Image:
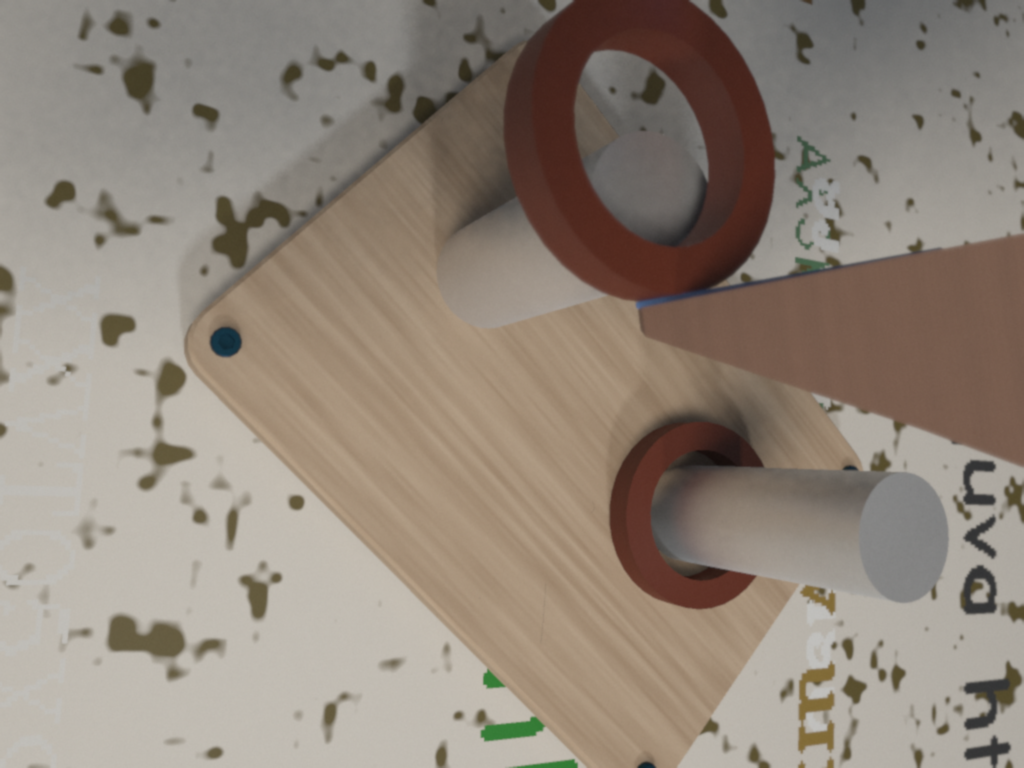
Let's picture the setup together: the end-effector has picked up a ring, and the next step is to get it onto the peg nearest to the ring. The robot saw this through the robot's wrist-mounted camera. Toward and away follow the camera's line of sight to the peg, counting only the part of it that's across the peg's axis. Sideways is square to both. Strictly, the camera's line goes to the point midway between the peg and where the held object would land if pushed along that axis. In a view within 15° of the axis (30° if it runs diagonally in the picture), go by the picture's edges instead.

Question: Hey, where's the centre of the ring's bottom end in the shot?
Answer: (630, 154)
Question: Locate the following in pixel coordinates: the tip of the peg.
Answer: (654, 204)
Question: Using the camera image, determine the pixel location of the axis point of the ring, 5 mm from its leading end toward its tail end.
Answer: (660, 140)
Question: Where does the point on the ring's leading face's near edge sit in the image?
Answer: (519, 205)
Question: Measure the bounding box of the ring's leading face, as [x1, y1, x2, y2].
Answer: [503, 6, 738, 302]
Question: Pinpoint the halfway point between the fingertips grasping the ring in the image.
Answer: (624, 155)
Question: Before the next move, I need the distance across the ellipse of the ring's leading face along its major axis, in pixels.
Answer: 304
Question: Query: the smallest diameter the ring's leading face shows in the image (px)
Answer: 225
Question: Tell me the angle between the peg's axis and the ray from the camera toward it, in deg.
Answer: 39
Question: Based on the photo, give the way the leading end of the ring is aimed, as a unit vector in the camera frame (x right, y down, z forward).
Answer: [-0.51, 0.07, 0.86]
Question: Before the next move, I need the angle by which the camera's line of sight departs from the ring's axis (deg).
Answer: 43
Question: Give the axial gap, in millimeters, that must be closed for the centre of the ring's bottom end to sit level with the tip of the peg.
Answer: 3.5 mm
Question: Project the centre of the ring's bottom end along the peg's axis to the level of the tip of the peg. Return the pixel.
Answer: (613, 163)
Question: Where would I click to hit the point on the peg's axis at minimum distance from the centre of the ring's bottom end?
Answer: (672, 196)
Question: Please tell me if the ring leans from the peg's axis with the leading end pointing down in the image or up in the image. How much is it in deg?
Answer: 2° up
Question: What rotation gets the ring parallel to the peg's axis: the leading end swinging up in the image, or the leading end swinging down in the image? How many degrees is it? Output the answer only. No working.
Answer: 2° down
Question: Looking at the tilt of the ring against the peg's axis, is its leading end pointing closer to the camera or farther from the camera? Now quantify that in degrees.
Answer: 4° closer
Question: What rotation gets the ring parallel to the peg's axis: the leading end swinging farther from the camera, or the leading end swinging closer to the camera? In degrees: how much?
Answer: 4° farther
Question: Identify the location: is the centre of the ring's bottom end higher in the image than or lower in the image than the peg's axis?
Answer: Higher
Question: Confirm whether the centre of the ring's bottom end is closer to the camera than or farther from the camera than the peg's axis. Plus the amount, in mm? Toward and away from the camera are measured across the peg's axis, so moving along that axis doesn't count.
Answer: 3.1 mm closer
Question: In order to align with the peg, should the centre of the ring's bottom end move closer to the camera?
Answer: No
